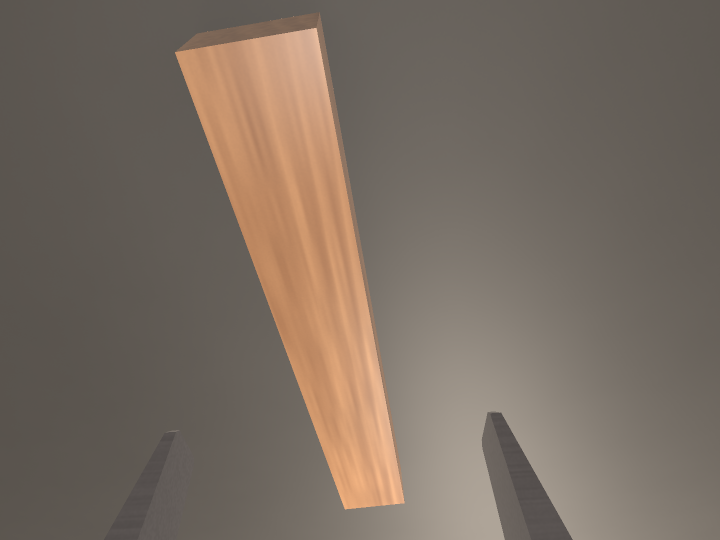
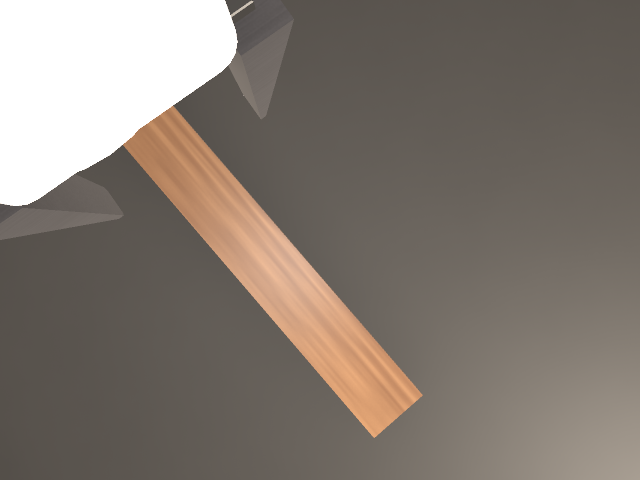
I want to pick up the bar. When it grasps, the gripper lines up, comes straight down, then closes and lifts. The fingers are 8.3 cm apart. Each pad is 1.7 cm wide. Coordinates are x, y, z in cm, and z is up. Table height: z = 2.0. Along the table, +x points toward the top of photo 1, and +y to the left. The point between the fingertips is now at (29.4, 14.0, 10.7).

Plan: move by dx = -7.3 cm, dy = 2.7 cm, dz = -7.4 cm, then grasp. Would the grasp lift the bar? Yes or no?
No

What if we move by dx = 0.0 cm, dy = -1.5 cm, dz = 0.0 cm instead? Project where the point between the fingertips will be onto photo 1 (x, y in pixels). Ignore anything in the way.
(389, 433)

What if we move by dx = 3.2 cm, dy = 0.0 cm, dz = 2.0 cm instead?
(329, 434)
